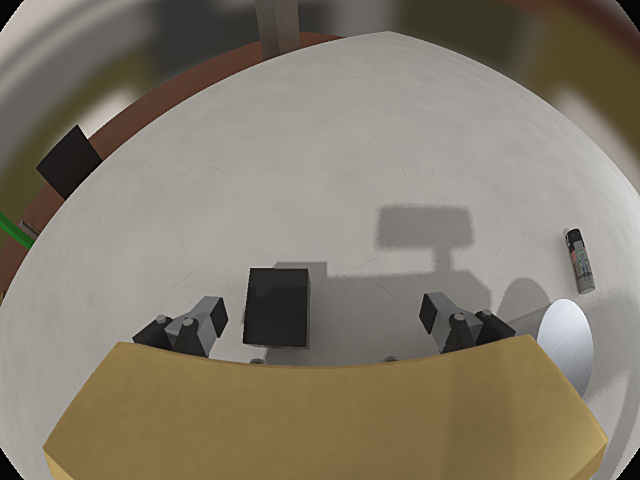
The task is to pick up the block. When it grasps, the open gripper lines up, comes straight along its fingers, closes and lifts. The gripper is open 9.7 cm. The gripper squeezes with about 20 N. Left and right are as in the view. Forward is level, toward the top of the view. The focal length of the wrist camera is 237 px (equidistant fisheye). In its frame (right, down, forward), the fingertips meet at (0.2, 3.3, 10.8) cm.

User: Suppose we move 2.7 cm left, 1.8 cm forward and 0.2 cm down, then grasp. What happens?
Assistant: The fingers miss it, and close on air.

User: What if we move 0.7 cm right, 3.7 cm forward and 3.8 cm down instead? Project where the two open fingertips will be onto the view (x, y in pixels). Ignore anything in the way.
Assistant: (263, 270) and (402, 267)

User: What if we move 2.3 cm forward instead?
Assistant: (231, 267) and (414, 263)
